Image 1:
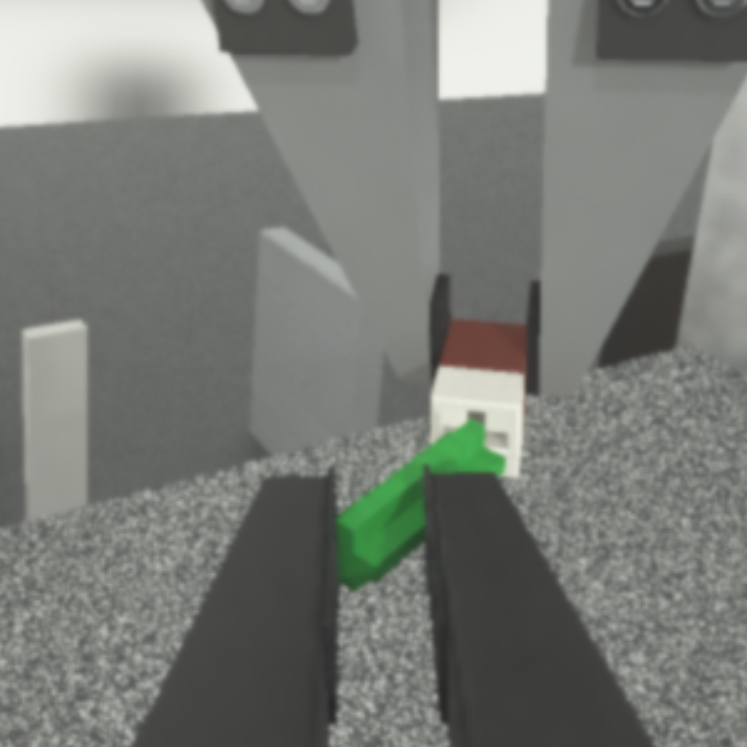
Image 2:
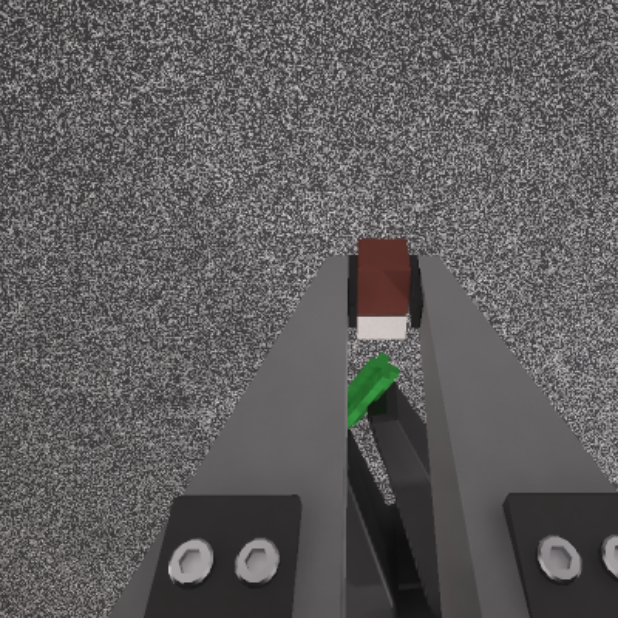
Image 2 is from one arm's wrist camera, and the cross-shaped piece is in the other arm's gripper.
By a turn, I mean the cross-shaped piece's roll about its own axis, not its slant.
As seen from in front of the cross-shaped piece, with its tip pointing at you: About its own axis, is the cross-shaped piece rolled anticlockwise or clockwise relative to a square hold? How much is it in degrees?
Anticlockwise, 0.9°
